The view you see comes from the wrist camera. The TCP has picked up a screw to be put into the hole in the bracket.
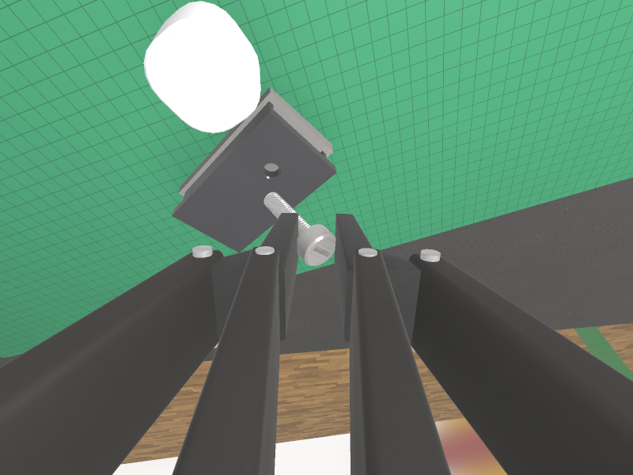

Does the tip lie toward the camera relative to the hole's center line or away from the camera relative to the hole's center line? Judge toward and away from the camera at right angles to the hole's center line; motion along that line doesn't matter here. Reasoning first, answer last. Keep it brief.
Tip at (271, 199), hole at (271, 171)
Gap along the axis ≈ 37.6 mm
Pushed straight in, it lands at (272, 156)
Its miss has a component of 15.0 px toward the camera
Scale that way ≈ 1.59 px/mm
Offset = 15.0 / 1.59 = 9.4 mm
Answer: toward
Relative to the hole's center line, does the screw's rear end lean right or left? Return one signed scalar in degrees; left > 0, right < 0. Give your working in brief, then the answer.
Tip at (271, 199)
30 mm back along its center line: (307, 236)
If it were straight, that would be at (270, 247)
The difference has a component of 37.3 px right
At about 2.54 px/mm, that's 37.3 / 2.54 = 14.7 mm
Its rear end leans asin(14.7 / 30) = 29° that way, so its tip points left
Answer: -29
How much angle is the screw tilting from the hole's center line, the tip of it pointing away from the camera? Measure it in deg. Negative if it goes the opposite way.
+5
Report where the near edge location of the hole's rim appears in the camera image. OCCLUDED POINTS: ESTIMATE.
(271, 164)
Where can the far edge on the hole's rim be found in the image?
(271, 177)
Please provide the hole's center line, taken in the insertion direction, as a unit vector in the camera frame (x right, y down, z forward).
[-0.09, -0.70, 0.71]
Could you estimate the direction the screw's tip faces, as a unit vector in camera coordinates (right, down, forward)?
[-0.57, -0.57, 0.60]
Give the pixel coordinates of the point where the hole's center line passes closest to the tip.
(270, 215)
